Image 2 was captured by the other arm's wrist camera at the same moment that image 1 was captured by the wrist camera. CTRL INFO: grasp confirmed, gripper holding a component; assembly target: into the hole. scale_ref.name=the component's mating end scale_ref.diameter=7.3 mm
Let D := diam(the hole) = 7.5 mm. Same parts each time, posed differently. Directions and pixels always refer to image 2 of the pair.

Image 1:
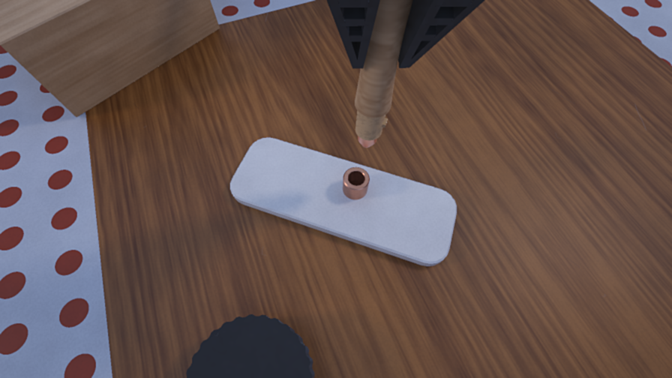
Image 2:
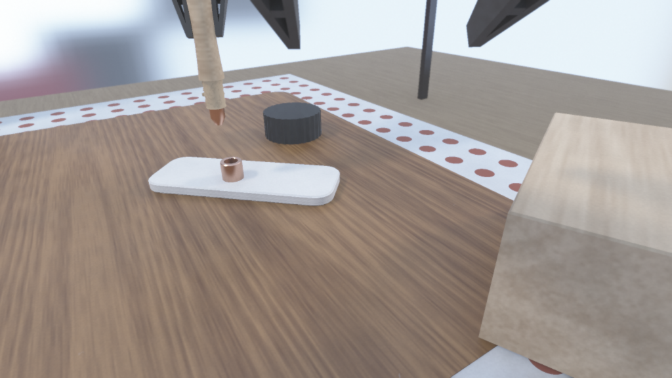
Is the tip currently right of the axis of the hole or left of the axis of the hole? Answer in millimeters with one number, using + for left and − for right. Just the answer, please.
2.9

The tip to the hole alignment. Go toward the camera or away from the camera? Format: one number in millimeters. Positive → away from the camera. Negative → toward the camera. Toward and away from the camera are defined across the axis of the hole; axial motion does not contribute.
2.6

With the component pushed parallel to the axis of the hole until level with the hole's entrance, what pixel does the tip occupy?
(225, 163)

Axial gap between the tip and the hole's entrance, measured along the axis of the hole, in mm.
21.7 mm

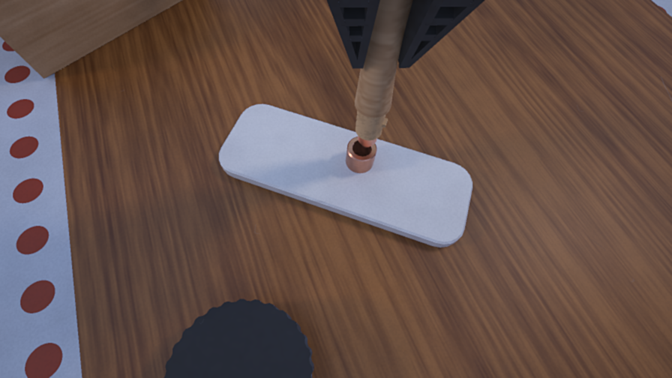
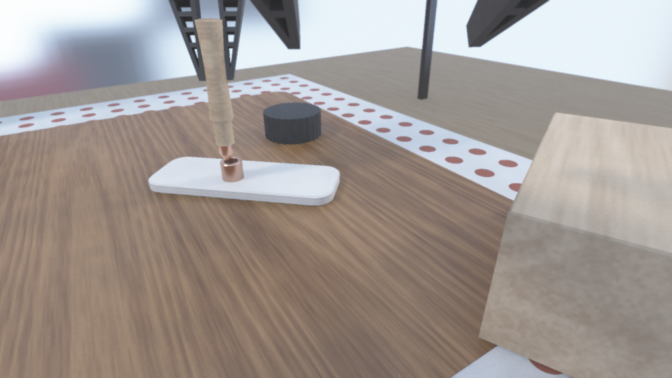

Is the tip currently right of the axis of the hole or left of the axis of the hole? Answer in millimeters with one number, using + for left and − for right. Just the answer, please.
1.6

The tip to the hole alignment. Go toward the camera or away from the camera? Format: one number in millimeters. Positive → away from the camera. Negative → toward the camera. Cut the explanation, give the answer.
0.4

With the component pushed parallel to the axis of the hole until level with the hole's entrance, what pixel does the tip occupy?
(227, 161)

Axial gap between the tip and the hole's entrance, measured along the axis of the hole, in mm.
1.8 mm

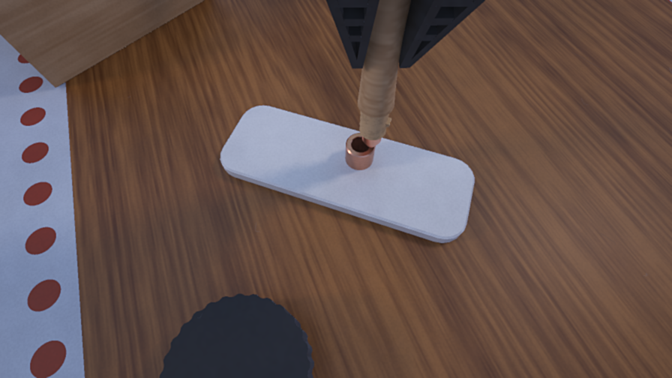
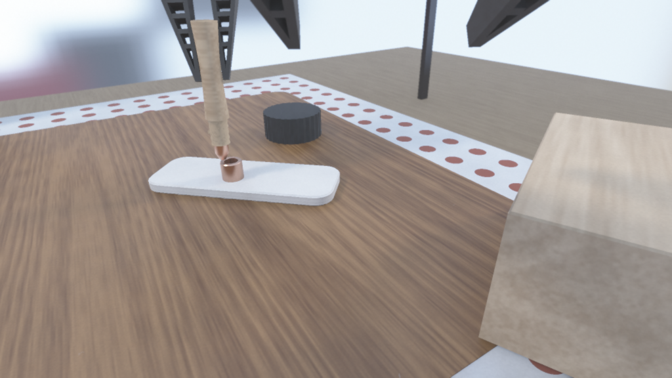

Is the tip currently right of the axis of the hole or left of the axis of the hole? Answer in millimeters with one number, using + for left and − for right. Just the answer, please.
3.8

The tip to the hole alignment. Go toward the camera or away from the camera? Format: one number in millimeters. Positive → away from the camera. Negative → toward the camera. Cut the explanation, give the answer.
-1.2

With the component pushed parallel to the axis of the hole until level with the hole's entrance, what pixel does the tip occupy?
(223, 160)

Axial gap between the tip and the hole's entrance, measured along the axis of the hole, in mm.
1.2 mm

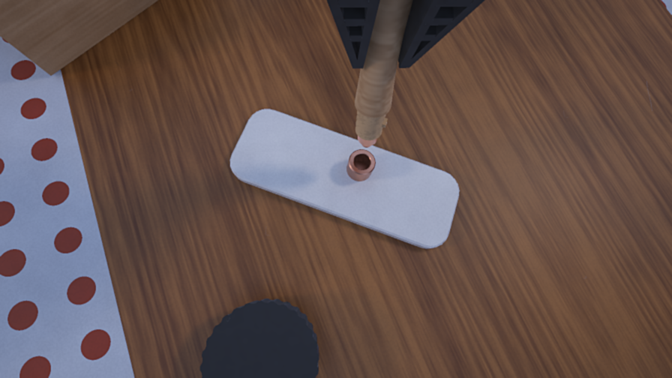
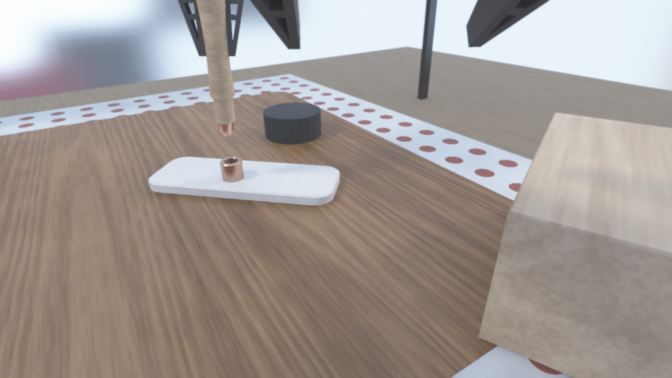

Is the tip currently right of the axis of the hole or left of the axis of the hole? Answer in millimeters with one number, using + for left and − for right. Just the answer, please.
-0.3

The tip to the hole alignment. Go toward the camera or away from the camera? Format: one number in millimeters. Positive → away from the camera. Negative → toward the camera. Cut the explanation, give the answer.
1.6

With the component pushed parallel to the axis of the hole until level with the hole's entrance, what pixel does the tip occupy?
(231, 161)

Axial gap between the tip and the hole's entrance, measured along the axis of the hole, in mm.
15.3 mm

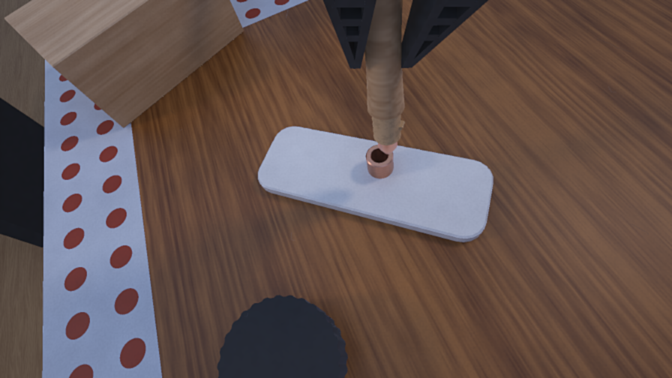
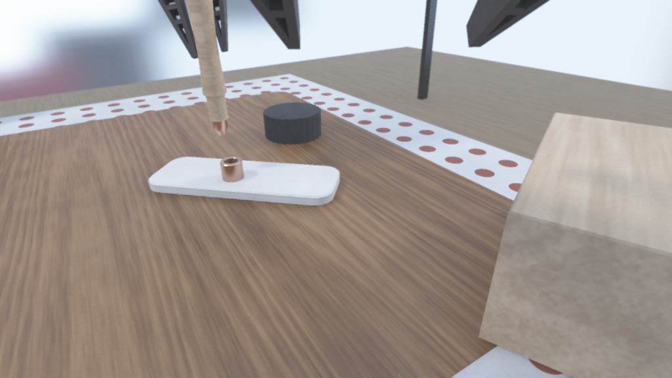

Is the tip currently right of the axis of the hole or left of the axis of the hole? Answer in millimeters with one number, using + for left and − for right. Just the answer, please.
2.4

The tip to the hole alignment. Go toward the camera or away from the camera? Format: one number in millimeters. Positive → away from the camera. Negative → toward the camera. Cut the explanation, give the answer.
-7.3

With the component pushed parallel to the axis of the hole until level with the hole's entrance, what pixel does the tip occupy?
(225, 156)

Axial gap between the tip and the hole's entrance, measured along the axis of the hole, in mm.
13.0 mm

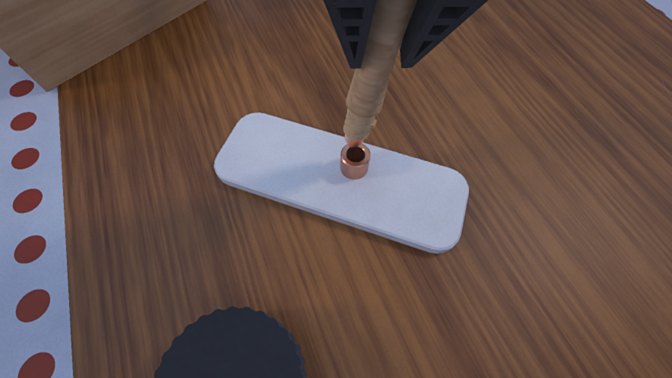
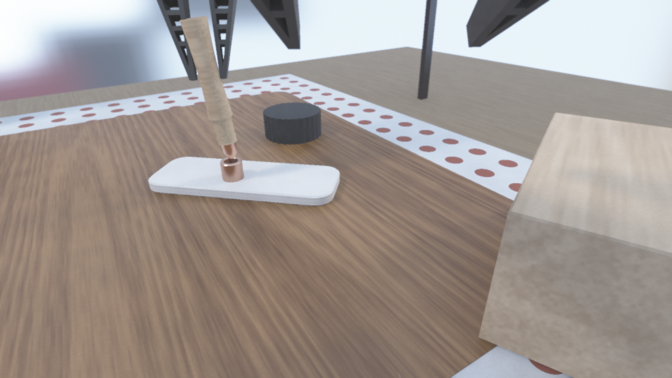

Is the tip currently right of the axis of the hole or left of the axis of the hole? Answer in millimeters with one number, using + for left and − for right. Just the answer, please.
-1.1

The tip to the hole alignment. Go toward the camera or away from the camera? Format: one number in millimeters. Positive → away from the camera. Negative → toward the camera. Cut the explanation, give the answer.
2.7

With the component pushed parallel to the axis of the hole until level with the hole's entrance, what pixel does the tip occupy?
(233, 162)

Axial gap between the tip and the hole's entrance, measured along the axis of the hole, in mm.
2.9 mm
